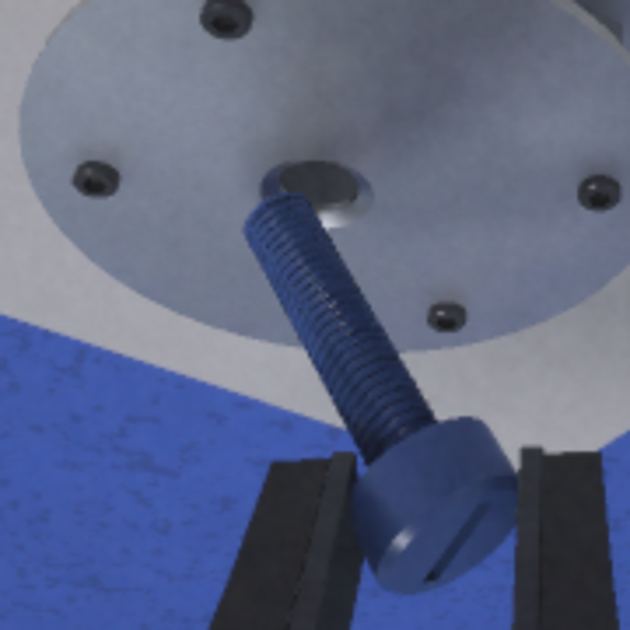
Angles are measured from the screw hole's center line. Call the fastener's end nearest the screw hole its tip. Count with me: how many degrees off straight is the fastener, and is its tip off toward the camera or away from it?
9.2 degrees, away from the camera.
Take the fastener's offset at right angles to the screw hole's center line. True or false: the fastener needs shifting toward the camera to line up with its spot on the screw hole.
True
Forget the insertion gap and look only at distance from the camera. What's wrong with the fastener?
Too far from the camera.
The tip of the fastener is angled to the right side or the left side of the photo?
It is angled to the left side.
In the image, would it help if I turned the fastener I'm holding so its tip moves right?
Yes
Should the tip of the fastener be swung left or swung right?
It should be swung right.
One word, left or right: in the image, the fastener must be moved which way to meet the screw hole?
right
